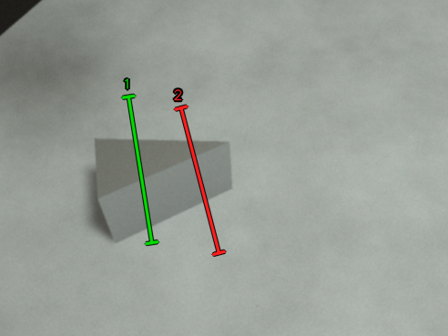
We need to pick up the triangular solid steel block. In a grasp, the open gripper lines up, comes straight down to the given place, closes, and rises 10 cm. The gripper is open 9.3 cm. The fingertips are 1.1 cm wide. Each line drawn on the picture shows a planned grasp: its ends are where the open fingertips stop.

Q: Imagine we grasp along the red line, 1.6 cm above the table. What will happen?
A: It's held firmly, and lifts cleanly.
